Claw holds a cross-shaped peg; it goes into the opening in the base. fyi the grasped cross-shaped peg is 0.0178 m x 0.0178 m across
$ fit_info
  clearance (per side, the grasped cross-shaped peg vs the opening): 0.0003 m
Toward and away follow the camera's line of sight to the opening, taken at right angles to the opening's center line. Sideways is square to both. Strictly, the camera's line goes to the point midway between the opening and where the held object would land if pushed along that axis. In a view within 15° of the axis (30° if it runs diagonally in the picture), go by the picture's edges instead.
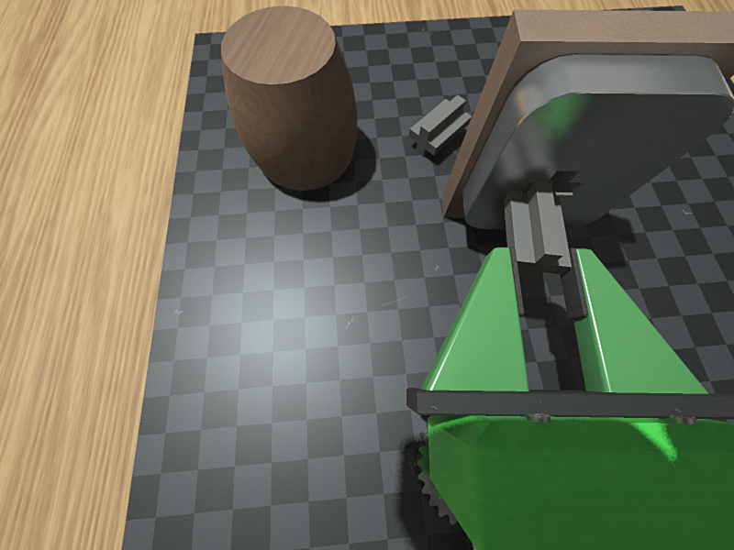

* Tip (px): [530, 198]
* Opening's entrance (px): [551, 188]
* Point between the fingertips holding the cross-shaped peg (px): [536, 251]
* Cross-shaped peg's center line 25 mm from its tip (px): [538, 257]
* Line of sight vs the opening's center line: 59°
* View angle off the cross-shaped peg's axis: 52°
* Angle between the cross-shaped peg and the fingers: 10°
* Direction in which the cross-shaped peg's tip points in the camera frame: [0.12, -0.89, 0.43]
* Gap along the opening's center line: 1.4 mm
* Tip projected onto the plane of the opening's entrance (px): [530, 195]
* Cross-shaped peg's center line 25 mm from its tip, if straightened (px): [542, 260]
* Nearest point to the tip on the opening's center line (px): [552, 192]

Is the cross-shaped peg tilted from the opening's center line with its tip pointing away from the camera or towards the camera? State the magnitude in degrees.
Away, 8°

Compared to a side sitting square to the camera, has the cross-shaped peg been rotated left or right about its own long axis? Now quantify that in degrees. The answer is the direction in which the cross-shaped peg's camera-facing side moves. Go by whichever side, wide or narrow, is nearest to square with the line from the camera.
Right, 29°

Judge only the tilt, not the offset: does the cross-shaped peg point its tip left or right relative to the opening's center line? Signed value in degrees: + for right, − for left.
2

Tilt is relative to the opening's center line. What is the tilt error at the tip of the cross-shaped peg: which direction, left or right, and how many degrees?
Right, 2°
